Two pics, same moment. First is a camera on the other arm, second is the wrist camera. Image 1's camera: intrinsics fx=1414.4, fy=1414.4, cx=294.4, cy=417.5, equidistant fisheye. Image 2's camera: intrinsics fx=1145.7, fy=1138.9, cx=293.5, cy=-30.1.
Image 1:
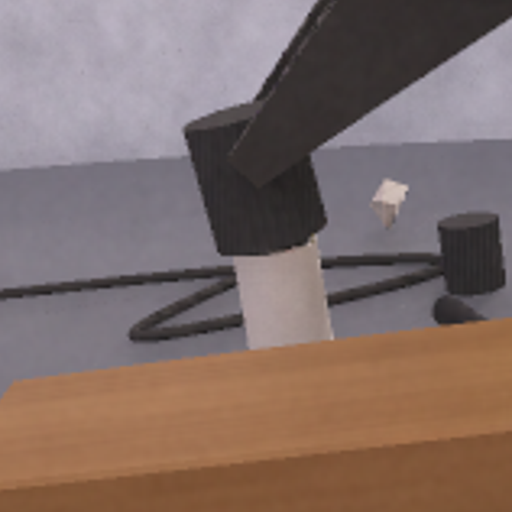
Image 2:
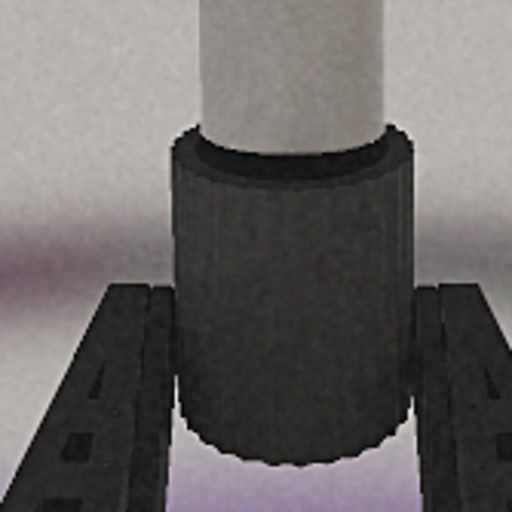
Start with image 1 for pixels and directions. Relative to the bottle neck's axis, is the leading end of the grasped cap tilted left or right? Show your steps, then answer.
Leading end at (272, 236)
20 mm back along its center line: (245, 139)
If it were straight, that would be at (255, 137)
The difference has a component of 10.2 px left
At about 5.21 px/mm, that's 10.2 / 5.21 = 2.0 mm
Its back end leans asin(2.0 / 20) = 6° that way, so its leading end points right
So: Right

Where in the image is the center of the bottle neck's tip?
(273, 242)

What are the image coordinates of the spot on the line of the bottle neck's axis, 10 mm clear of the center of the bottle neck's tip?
(265, 193)

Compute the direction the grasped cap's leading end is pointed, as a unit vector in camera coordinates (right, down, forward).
[0.25, 0.90, 0.35]

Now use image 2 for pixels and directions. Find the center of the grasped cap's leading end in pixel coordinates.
(292, 145)

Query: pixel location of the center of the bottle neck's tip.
(292, 132)

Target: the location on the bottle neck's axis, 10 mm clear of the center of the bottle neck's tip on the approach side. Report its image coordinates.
(293, 238)

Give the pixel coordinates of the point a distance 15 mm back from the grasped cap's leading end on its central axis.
(293, 296)

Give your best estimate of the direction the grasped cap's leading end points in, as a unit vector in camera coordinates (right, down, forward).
[-0.01, -0.98, -0.19]

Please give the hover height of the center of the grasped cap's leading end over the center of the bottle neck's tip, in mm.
1.2

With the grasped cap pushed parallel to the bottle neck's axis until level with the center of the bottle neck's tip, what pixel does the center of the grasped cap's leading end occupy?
(292, 131)

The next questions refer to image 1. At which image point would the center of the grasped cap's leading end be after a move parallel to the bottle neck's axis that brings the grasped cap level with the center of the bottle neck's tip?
(273, 242)
